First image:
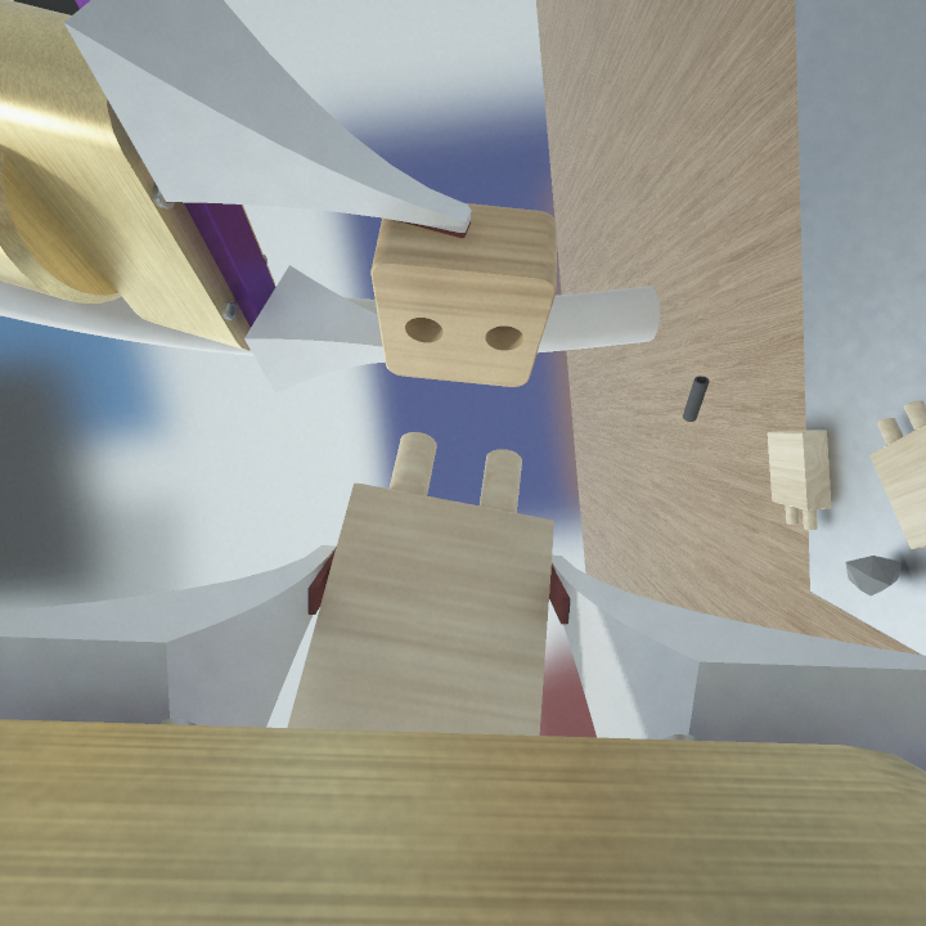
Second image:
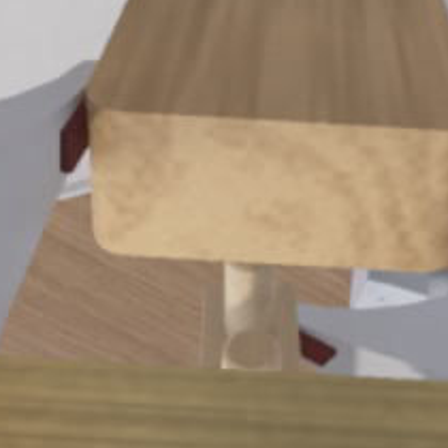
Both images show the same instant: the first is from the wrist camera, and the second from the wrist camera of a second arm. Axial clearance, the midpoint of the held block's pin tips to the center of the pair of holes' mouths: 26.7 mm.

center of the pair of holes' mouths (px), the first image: (464, 334)
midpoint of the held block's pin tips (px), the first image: (462, 448)
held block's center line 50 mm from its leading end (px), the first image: (416, 714)
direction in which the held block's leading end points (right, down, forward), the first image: [0.15, -0.89, 0.44]
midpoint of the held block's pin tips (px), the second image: (250, 296)
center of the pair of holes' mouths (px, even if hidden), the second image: (283, 148)
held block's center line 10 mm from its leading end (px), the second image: (250, 352)
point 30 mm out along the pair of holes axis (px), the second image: (272, 326)
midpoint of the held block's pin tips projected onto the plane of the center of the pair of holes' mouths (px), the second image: (257, 137)
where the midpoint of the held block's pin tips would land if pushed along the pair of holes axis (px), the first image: (471, 344)
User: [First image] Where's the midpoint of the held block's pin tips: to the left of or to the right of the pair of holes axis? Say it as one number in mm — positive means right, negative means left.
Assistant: 2.0
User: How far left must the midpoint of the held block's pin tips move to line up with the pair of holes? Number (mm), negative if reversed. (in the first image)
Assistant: 2.0
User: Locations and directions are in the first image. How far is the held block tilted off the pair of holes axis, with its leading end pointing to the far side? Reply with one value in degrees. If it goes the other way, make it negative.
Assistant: 2
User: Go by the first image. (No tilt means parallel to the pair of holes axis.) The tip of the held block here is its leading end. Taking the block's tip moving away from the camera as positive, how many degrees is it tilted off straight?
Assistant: 2°
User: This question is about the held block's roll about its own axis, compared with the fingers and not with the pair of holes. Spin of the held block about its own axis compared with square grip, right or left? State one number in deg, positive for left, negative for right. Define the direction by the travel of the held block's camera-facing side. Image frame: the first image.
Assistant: -5
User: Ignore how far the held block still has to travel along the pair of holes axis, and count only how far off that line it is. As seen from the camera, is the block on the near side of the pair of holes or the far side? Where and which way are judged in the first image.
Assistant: far
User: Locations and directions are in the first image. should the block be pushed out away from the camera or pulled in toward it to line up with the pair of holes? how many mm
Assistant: pulled in toward the camera, 3.3 mm
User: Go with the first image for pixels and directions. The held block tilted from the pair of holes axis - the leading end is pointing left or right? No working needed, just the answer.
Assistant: right
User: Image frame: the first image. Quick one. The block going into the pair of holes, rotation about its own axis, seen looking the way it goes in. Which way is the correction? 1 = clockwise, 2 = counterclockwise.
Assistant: 2
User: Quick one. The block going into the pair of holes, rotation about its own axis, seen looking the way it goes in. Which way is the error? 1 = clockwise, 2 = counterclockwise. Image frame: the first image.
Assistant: 1
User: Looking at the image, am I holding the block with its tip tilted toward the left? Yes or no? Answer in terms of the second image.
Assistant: Yes
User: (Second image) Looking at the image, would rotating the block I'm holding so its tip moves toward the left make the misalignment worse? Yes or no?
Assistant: Yes
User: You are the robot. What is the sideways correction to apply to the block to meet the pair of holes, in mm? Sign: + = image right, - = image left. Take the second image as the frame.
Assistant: +3.2 mm
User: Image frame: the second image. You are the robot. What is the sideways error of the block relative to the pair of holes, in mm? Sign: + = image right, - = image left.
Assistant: -3.2 mm
